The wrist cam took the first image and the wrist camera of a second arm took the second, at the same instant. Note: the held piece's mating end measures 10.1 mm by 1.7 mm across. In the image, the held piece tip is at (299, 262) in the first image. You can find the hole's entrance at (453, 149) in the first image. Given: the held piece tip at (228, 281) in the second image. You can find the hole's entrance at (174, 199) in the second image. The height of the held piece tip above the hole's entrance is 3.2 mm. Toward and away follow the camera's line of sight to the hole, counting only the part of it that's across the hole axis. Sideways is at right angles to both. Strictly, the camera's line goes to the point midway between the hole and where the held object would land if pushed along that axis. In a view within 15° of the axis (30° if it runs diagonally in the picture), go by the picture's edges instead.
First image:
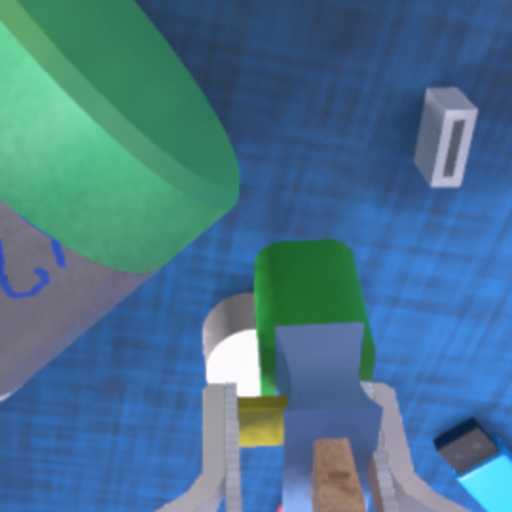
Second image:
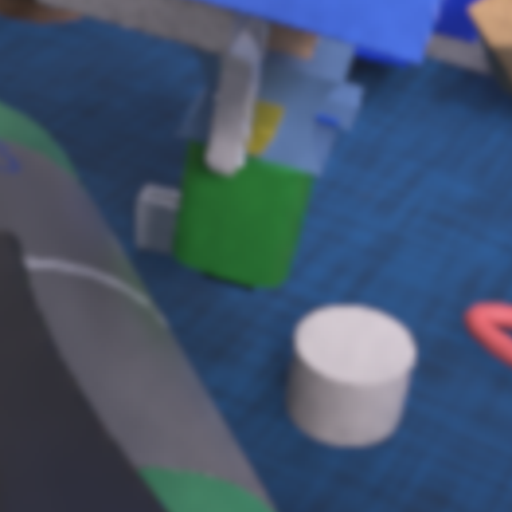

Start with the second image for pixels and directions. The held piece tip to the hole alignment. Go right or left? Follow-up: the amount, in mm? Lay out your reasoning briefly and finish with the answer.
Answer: Tip at (228, 281), hole at (174, 199)
Gap along the axis ≈ 3.2 mm
Pushed straight in, it lands at (226, 295)
Its miss has a component of 59.6 px right
Scale that way ≈ 5.11 px/mm
Offset = 59.6 / 5.11 = 11.7 mm
=> left, 11.7 mm
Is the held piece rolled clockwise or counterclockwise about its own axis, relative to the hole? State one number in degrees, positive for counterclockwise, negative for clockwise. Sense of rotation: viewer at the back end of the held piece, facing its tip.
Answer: 4
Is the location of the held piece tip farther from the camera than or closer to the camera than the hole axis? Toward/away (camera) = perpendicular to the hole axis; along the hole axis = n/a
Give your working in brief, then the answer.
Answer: The second image: tip at (228, 281), hole at (174, 199)
The first image: tip at (299, 262), hole at (453, 149)
Let g be the gap along the axis, d the offset away from the second image's camera, and s the offset to the right in the second image
s ≈ 11.7 mm
In the second image it looks -14.2 mm out along the axis: 0.84 g + 0.54 d - 0.02 s = -14.2
In the first image it looks -33.1 mm across the axis (right is positive): 0.88 d - 0.47 s = -33.1
Solving: g = 3.5 mm, d = -31.4 mm
=> closer
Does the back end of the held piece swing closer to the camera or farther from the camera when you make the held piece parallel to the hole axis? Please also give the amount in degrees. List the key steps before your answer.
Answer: If it were straight, the held piece would be seen about 54° from end-on
It's seen about 49° from end-on
Its back end leans 54 - 49 = 5° closer to the camera, so its tip points farther from the camera
=> farther, 5°
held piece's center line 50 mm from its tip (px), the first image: (328, 467)
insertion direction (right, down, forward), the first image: [-0.06, -0.65, 0.76]
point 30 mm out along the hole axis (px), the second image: (181, 67)
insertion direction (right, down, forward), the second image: [0.04, 0.85, 0.52]
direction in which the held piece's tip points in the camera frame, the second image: [-0.02, 0.80, 0.61]
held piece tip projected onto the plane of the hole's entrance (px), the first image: (296, 254)
